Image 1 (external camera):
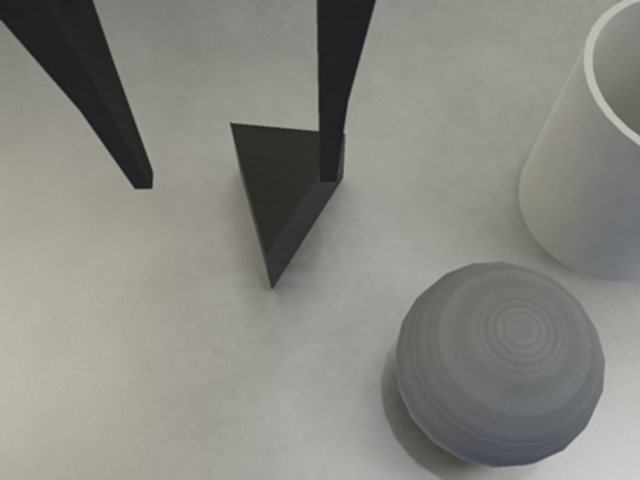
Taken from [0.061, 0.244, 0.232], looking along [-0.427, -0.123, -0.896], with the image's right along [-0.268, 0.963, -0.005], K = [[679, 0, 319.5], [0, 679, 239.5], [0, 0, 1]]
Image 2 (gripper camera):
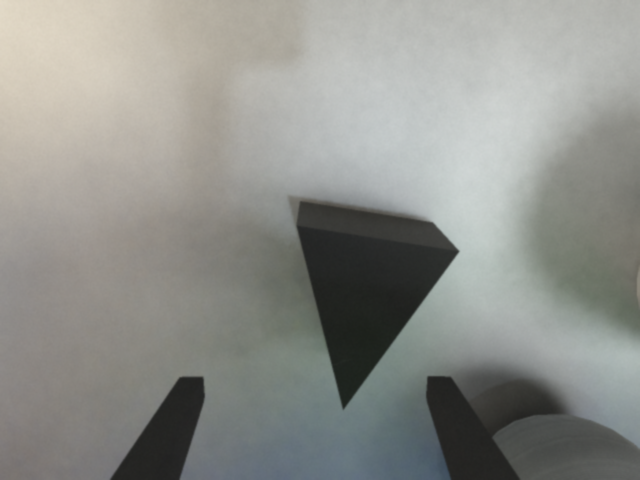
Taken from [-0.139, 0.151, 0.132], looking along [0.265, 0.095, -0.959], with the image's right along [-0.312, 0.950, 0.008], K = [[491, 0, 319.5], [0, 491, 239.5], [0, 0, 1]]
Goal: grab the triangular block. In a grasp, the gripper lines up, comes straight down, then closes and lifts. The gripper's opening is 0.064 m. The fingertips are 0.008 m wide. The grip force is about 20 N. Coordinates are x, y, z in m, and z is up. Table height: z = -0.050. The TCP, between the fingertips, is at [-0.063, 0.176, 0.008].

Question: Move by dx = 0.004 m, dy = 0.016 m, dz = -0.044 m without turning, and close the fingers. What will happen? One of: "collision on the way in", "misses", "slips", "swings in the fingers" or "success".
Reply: success

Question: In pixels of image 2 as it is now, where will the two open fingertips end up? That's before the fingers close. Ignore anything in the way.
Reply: [269, 341] and [438, 341]

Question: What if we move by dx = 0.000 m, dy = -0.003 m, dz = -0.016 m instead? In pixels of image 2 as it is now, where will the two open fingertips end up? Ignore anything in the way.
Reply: [206, 355] and [407, 355]

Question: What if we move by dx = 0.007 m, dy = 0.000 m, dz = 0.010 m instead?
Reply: [190, 427] and [425, 427]
